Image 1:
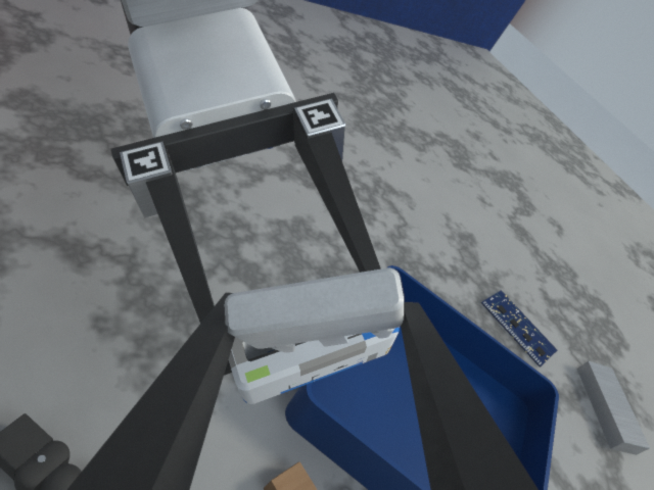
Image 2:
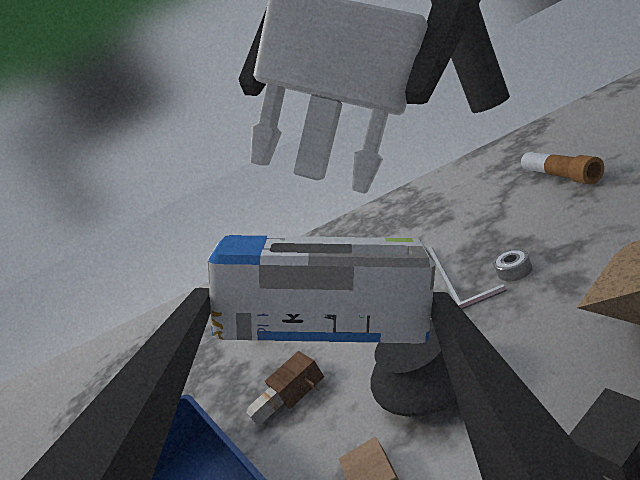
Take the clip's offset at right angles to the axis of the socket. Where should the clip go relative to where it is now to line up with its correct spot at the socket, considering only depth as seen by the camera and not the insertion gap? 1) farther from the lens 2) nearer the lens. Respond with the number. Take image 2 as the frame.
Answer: 2
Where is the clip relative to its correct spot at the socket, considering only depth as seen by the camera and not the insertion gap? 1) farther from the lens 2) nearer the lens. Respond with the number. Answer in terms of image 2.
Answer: 1
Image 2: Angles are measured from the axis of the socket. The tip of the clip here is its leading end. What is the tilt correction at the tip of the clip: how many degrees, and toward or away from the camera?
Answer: 5° away from the camera
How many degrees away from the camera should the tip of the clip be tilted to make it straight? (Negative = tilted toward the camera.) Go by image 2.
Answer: 5°
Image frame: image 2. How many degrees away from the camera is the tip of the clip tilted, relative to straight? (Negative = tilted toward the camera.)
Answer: -5°
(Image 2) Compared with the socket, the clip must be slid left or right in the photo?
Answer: Right
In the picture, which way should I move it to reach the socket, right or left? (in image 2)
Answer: right
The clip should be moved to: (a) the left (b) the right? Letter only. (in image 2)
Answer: b
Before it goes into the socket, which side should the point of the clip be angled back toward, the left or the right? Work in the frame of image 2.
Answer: It should be angled back toward the right.
